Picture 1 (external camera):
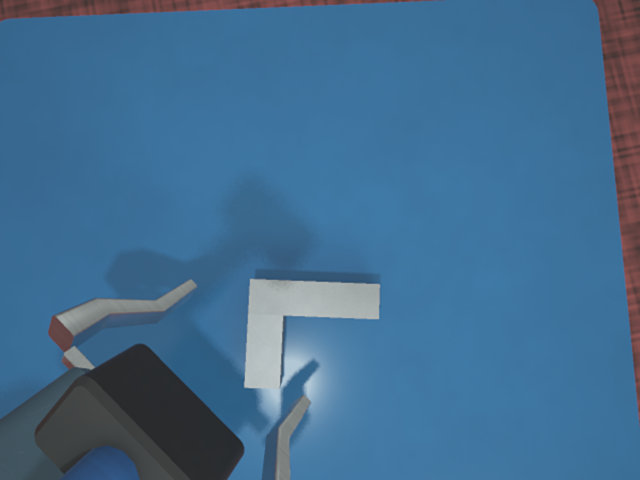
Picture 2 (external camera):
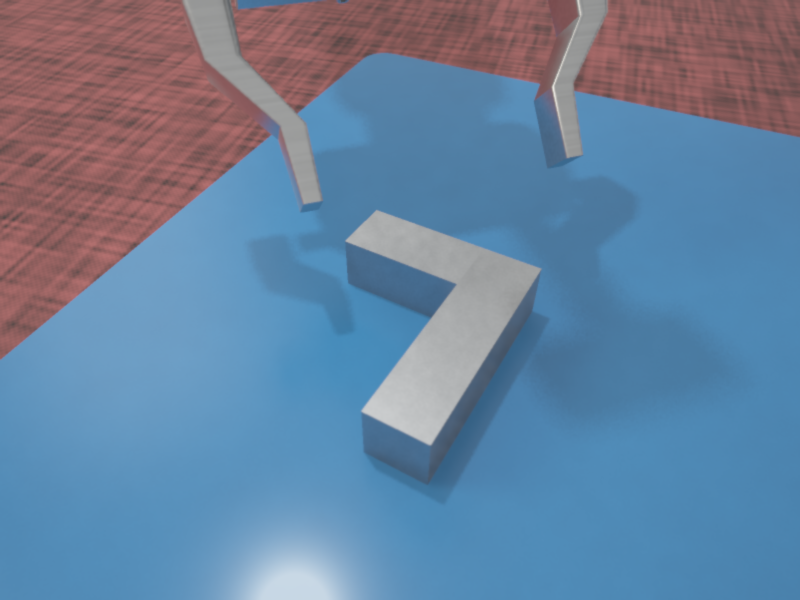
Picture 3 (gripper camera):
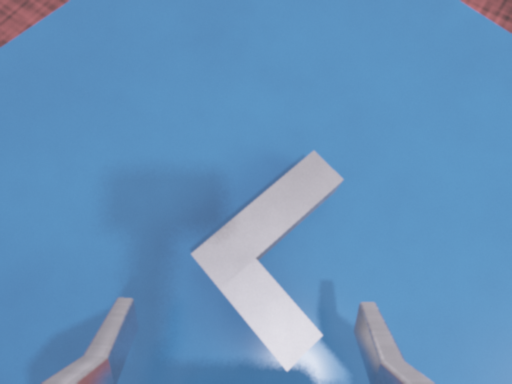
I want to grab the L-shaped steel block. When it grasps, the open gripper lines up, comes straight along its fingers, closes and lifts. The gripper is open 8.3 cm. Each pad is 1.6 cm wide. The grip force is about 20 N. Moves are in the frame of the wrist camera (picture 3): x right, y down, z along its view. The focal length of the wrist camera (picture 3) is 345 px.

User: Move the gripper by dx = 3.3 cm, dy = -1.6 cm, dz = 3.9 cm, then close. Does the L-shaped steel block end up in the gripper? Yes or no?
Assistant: No
